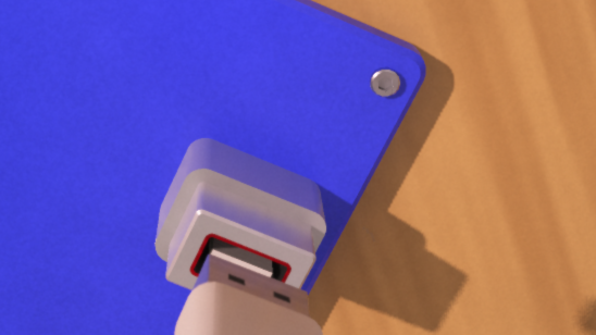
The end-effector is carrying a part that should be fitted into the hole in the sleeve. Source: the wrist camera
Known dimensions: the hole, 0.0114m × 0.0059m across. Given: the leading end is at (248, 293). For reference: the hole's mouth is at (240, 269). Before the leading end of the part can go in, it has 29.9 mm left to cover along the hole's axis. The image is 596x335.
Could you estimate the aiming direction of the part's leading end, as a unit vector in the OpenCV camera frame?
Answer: [0.02, -0.24, 0.97]
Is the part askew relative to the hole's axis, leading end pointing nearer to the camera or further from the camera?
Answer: further
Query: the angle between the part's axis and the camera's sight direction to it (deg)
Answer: 28°
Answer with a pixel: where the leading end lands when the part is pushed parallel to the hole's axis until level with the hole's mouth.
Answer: (245, 166)
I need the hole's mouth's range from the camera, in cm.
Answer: 14.2 cm
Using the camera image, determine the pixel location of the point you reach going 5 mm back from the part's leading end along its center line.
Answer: (248, 318)
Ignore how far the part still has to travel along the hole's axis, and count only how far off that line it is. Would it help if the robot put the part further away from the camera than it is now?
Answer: Yes
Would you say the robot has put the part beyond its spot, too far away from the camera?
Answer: No
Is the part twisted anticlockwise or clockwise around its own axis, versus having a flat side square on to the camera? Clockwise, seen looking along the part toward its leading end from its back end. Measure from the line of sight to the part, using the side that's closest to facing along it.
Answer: clockwise
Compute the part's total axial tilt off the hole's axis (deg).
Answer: 5°
